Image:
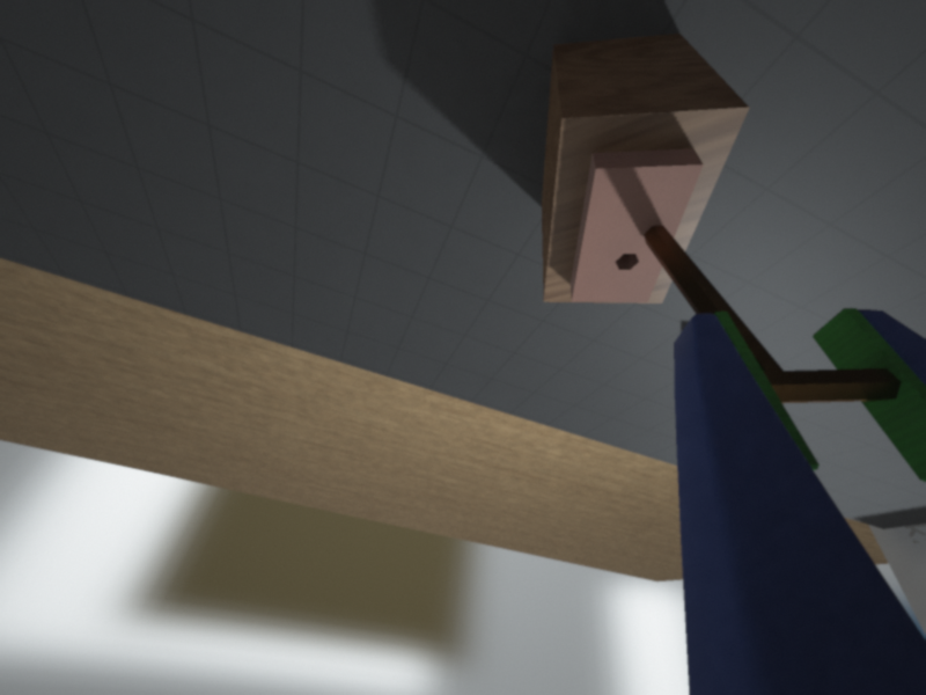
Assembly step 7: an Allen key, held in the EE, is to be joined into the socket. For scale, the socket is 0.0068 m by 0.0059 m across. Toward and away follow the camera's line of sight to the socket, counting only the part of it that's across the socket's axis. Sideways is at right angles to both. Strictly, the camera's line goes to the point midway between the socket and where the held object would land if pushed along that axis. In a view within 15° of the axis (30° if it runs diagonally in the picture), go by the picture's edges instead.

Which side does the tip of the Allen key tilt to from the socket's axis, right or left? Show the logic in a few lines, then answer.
Tip at [654, 233]
50 mm back along its center line: [761, 374]
If it were straight, that would be at [707, 391]
The difference has a component of 56.9 px right
At about 6.66 px/mm, that's 56.9 / 6.66 = 8.5 mm
Its rear end leans asin(8.5 / 50) = 10° that way, so its tip points left
=> left
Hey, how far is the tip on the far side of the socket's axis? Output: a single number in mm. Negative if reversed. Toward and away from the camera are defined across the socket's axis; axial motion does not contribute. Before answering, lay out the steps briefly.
Tip at [654, 233], socket at [627, 261]
Gap along the axis ≈ 0.6 mm
Pushed straight in, it lands at [653, 232]
Its miss has a component of 19.0 px toward the camera
Scale that way ≈ 2.75 px/mm
Offset = 19.0 / 2.75 = 6.9 mm
=> -6.9
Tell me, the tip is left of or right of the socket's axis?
right
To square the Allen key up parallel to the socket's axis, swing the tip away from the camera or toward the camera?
toward
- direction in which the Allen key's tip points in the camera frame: [-0.01, -0.71, 0.70]
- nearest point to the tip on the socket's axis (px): [627, 263]
